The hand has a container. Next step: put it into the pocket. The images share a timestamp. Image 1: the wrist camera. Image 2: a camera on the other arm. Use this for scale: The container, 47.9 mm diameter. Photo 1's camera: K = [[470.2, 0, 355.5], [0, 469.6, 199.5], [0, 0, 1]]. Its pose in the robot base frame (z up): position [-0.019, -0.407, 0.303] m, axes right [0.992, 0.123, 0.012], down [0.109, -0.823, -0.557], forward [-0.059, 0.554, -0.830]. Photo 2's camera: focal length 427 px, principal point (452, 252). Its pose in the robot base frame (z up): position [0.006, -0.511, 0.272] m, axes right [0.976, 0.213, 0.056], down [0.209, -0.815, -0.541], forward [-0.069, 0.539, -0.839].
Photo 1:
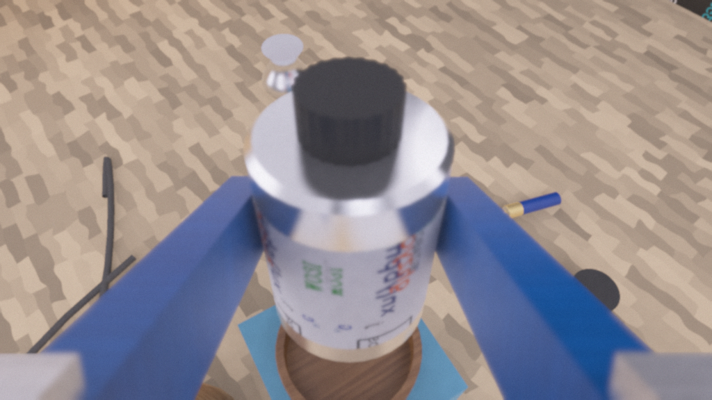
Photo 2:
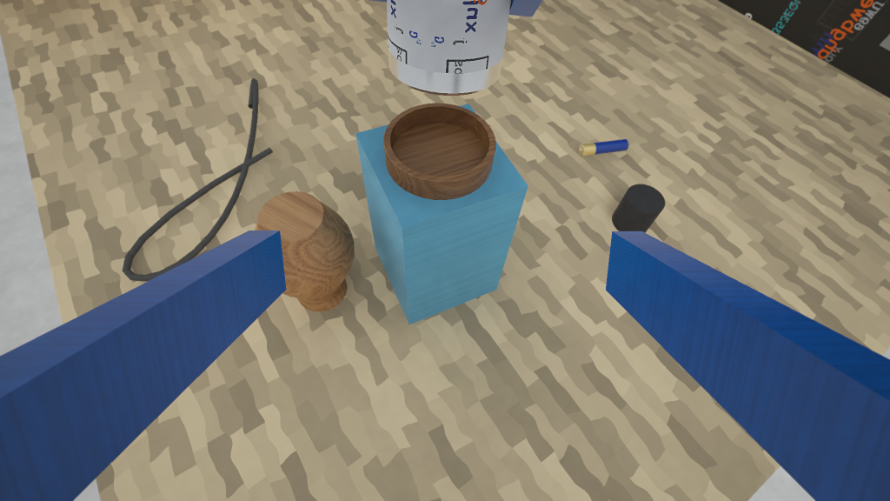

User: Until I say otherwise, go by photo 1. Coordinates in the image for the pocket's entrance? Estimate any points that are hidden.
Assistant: (348, 344)
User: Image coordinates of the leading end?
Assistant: (350, 295)
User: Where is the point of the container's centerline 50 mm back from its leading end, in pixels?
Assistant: (349, 184)
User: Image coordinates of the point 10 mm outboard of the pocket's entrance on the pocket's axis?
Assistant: (348, 336)
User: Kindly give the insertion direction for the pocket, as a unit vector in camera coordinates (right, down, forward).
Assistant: [-0.01, 0.56, 0.83]
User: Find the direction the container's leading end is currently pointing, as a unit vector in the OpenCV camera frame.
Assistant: [-0.01, 0.70, 0.71]
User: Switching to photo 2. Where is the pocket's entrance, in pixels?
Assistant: (440, 139)
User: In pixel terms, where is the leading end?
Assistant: (445, 71)
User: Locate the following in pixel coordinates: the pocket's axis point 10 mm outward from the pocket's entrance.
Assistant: (440, 123)
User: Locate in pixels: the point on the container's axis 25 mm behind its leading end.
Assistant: (448, 8)
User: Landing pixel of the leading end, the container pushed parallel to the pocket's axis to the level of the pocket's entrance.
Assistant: (442, 130)
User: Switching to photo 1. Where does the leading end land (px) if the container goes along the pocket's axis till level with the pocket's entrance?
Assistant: (349, 328)
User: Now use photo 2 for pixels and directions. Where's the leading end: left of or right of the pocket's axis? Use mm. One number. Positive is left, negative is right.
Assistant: -0.8
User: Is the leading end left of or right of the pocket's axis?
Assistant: Right
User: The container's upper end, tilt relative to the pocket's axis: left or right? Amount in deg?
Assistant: Right, 1 degree
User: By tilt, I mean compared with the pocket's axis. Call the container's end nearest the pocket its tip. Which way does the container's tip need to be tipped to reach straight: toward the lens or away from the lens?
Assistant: Away from the lens, by 11°.
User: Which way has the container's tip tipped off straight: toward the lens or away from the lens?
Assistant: Toward the lens, by 11°.
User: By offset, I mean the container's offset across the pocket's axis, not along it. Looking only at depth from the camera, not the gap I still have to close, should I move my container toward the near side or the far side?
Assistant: Toward the near side.
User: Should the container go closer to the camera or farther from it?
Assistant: Closer
